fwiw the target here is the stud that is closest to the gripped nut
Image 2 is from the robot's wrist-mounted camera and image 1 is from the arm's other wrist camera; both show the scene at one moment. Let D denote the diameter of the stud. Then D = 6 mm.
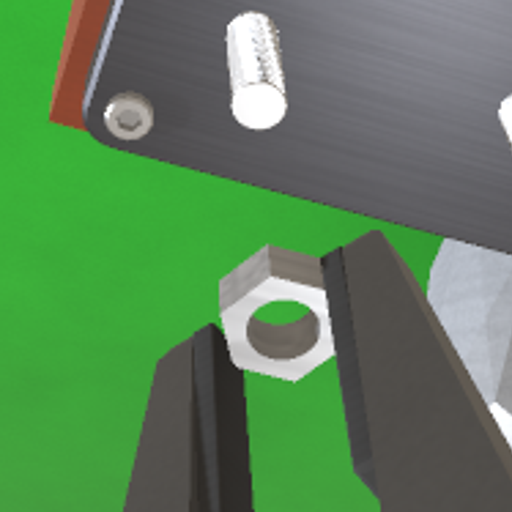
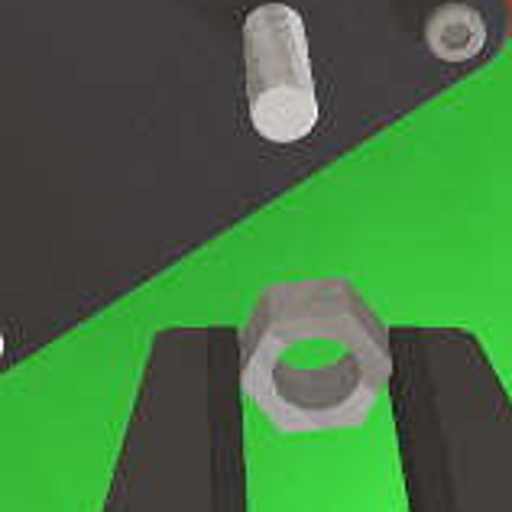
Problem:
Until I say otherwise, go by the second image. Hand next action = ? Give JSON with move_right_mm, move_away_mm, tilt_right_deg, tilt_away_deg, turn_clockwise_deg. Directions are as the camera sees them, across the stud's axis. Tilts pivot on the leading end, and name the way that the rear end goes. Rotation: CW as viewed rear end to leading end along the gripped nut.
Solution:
{"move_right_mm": 0.0, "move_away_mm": -0.1, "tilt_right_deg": 0, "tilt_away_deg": 0, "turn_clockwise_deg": 0}
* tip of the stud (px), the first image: [259, 106]
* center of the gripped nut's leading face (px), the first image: [279, 295]
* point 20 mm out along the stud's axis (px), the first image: [270, 206]
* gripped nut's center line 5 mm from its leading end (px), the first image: [283, 329]
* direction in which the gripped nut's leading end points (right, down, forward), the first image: [-0.01, -0.51, 0.86]
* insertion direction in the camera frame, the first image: [-0.01, -0.50, 0.86]
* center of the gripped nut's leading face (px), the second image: [311, 334]
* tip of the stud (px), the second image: [283, 114]
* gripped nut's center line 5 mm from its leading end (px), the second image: [316, 373]
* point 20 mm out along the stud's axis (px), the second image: [298, 230]
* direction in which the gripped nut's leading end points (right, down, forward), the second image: [-0.03, -0.49, 0.87]
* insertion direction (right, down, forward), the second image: [-0.02, -0.49, 0.87]
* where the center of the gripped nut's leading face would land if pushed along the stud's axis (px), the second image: [283, 115]
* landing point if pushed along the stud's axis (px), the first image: [259, 106]
